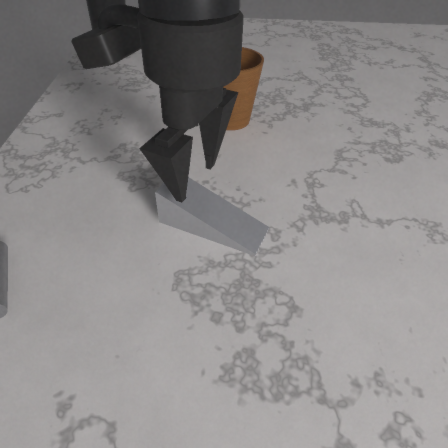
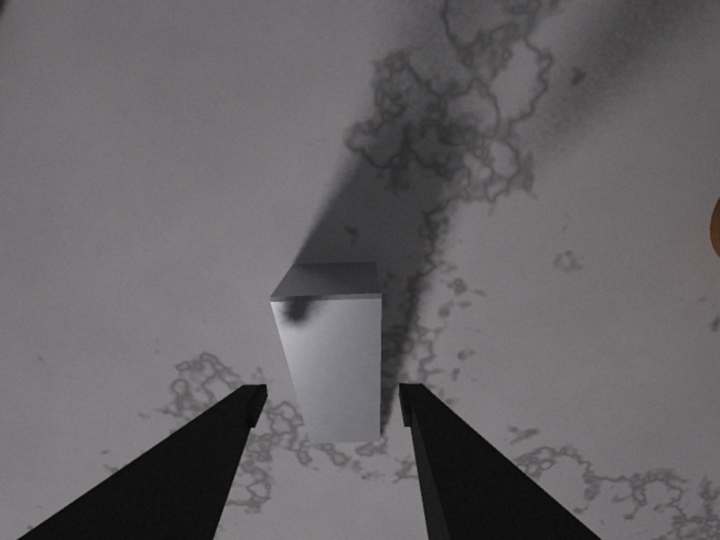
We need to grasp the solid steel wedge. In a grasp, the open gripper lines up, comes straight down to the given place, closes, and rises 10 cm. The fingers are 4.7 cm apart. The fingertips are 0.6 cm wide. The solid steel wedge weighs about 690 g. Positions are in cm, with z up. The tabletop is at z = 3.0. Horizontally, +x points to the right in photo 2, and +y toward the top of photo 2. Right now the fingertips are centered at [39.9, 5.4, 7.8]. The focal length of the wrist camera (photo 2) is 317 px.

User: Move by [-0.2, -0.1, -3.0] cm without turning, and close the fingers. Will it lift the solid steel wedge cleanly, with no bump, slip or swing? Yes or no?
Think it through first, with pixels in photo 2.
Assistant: Open fingertips: [281, 347] and [386, 346]
Their height above the table: 1.8 cm
Way in: clear.
The fingers overlap it by 1.1 cm from their tips.
Width at the pads: 3.9 cm
Once gripped, the pads press on it head-on.
Weight: about 690 g
Center of mass: [336, 347], 0.3 cm horizontally from the middle of where it's gripped
The pads can hold that.
Answer: Yes

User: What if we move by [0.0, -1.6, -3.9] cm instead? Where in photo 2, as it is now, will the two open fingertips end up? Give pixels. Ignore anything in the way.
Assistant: [292, 365] and [388, 364]

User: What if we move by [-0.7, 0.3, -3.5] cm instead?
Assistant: [271, 333] and [374, 333]

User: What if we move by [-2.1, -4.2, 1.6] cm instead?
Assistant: [206, 522] and [340, 521]
